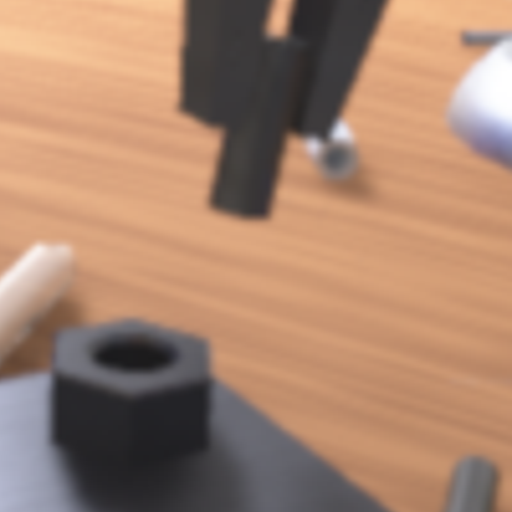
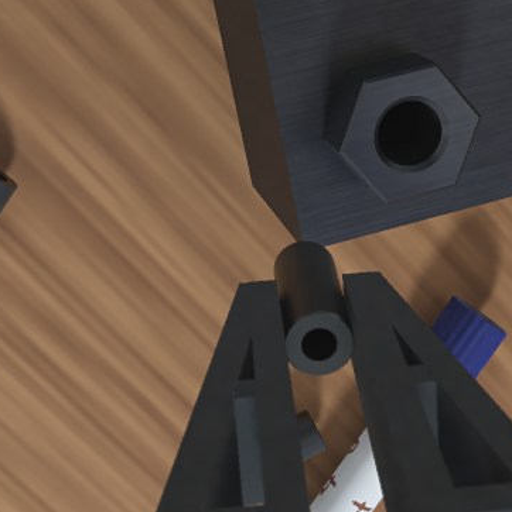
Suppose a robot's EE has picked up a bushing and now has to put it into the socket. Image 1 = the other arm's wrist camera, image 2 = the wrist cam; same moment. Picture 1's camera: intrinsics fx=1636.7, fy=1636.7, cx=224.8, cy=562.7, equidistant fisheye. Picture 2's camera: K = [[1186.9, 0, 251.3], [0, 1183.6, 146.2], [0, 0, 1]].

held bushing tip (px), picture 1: (238, 210)

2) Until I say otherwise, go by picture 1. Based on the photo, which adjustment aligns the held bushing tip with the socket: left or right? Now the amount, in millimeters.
left, 10.1 mm

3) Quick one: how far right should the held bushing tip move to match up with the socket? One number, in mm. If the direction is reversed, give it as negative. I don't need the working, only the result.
-10.1
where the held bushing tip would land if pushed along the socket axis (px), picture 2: (285, 245)
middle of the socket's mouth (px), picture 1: (132, 352)
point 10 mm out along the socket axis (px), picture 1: (137, 262)
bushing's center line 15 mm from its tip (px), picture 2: (315, 325)
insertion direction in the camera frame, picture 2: [-0.20, -0.23, 0.95]
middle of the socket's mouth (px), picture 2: (412, 134)
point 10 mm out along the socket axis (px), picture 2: (440, 153)
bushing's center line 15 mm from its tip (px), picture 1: (268, 79)
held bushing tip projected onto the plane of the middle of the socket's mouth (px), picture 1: (232, 289)
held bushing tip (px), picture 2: (304, 269)

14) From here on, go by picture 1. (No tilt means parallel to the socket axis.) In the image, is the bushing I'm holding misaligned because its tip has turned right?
No

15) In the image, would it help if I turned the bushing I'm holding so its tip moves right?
Yes

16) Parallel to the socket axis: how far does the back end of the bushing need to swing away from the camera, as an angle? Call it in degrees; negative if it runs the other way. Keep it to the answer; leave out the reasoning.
-7

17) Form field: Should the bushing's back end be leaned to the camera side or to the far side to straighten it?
The back end should be leaned 7° to the camera side.

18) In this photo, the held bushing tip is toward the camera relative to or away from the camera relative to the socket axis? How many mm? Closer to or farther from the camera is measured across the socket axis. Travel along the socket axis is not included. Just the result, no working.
away, 18.3 mm
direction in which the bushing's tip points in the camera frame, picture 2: [-0.03, -0.29, 0.96]

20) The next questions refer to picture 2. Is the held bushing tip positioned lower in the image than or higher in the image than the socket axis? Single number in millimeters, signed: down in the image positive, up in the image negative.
13.4

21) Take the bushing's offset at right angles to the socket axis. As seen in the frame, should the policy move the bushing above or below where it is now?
Above

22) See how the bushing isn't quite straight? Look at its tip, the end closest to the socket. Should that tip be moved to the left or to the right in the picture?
Left

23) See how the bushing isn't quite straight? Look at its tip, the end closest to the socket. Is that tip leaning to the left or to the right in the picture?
Right
